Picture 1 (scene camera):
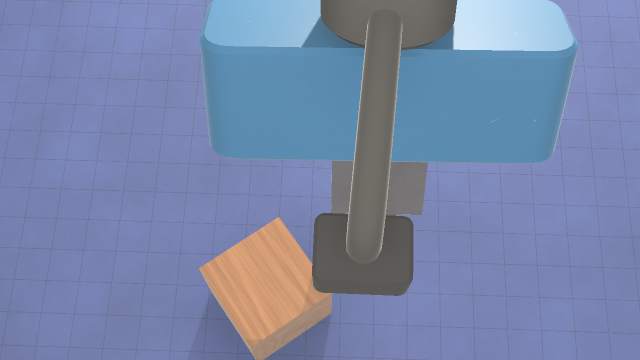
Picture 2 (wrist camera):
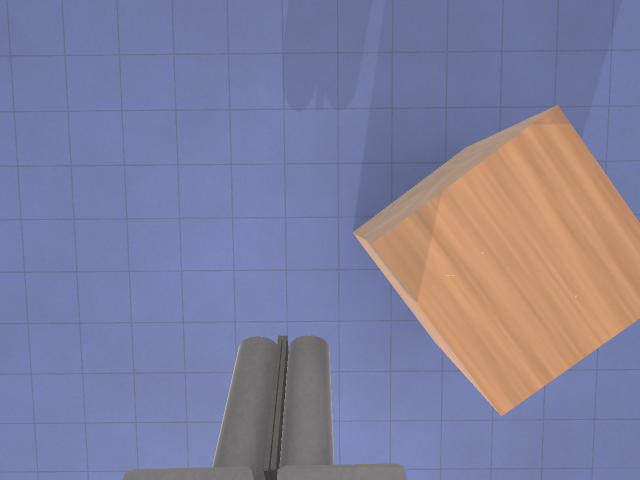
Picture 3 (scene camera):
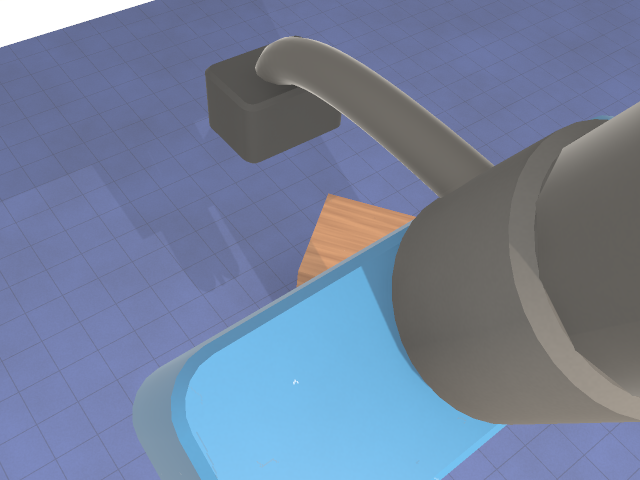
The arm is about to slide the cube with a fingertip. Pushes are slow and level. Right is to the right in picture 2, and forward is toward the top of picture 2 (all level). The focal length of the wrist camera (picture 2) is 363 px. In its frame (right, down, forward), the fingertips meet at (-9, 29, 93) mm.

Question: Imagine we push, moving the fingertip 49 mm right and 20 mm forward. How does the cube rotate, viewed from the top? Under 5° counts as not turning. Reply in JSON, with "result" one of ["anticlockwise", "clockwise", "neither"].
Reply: {"result": "neither"}
